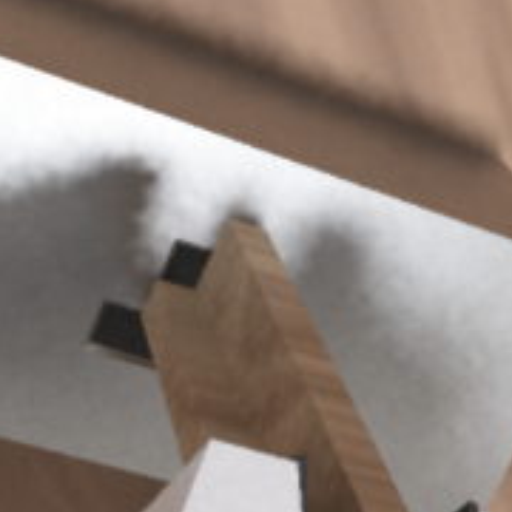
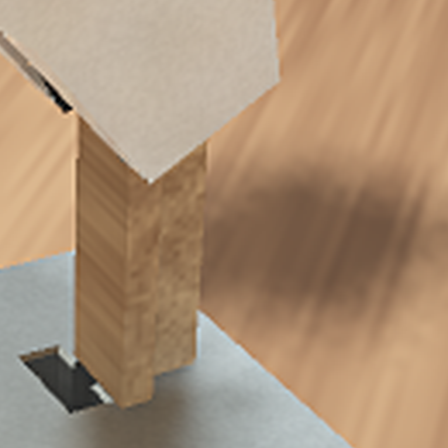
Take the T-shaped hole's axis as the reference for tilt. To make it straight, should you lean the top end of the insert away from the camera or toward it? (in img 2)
away
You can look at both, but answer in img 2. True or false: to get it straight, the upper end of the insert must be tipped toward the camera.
False
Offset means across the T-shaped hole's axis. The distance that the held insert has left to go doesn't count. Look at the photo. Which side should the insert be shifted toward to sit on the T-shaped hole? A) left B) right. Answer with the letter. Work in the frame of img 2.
A
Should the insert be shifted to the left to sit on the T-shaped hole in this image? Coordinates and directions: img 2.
Yes
